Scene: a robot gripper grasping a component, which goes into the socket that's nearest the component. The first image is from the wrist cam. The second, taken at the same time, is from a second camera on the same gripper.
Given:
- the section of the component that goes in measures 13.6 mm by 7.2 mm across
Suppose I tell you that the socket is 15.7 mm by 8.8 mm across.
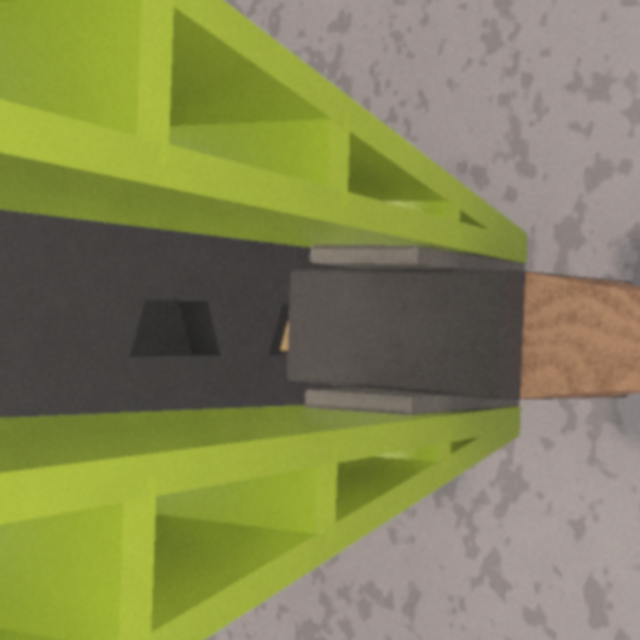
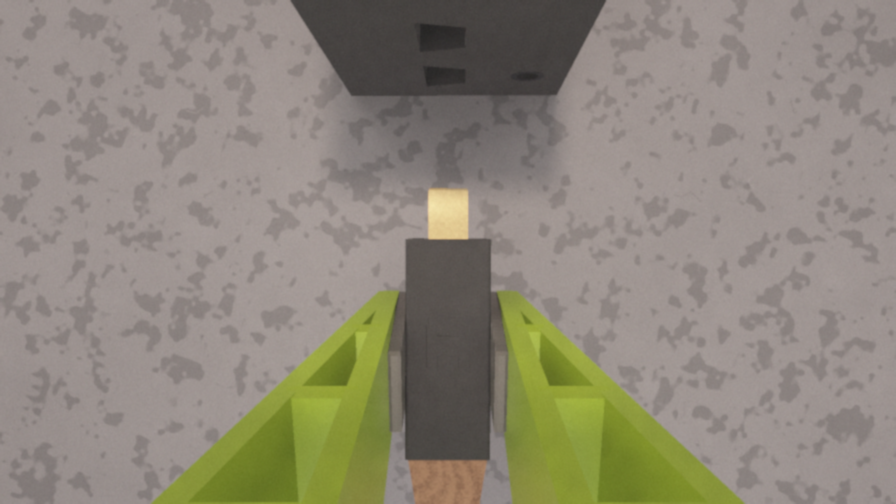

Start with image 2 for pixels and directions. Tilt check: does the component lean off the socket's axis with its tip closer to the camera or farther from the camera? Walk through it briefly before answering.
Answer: If it were straight, the component would be seen about 83° from end-on
It's seen about 86° from end-on
Its rear end leans 86 - 83 = 3° farther from the camera, so its tip points closer to the camera
=> Closer

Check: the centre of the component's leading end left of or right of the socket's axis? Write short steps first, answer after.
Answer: Tip at [448, 190], socket at [441, 38]
Gap along the axis ≈ 26.7 mm
Pushed straight in, it lands at [448, 51]
Its miss has a component of 7.3 px right
Scale that way ≈ 5.37 px/mm
Offset = 7.3 / 5.37 = 1.4 mm
=> Right

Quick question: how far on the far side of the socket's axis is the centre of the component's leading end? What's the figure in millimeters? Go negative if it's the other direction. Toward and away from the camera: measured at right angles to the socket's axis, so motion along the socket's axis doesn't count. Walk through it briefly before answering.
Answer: Image 2: tip at [448, 190], socket at [441, 38]
Image 1: tip at [317, 325], socket at [177, 328]
Let g be the gap along the axis, d the offset away from image 2's camera, and s the offset to the right in image 2
s ≈ 1.4 mm
In image 2 it looks 27.6 mm out along the axis: 0.95 g + 0.32 d = 27.6
In image 1 it looks 19.6 mm out along the axis: 0.49 g + 0.87 d - 0.01 s = 19.6
Solving: g = 26.5 mm, d = 7.6 mm
=> 7.6

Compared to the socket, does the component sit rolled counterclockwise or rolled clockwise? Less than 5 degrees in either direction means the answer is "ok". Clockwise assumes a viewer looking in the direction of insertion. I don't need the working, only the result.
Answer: ok
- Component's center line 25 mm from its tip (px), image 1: [438, 331]
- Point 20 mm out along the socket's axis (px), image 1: [248, 332]
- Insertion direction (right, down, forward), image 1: [-0.74, -0.04, 0.67]
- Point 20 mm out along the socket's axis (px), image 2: [441, 148]
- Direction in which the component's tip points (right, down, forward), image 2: [0.00, -1.00, -0.03]
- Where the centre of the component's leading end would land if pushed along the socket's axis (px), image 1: [219, 321]
